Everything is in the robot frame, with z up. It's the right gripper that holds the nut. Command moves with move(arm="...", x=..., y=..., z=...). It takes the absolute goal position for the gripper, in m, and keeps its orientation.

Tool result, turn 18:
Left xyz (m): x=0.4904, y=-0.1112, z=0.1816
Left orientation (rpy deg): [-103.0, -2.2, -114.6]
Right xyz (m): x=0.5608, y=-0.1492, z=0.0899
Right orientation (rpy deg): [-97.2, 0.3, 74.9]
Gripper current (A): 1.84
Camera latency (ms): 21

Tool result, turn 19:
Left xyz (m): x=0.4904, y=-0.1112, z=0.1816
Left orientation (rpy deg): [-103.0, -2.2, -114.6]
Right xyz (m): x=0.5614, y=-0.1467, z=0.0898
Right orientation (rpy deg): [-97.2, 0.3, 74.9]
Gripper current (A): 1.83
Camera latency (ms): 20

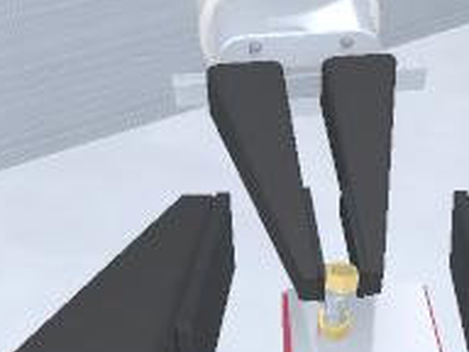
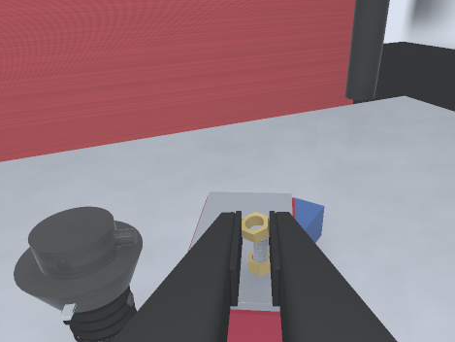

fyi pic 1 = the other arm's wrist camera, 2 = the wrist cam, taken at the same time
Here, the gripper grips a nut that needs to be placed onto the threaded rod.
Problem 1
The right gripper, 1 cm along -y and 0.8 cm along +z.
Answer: move(arm="right", x=0.5614, y=-0.1567, z=0.0978)

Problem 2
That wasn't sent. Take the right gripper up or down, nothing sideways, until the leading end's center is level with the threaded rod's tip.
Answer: move(arm="right", x=0.5614, y=-0.1467, z=0.0872)
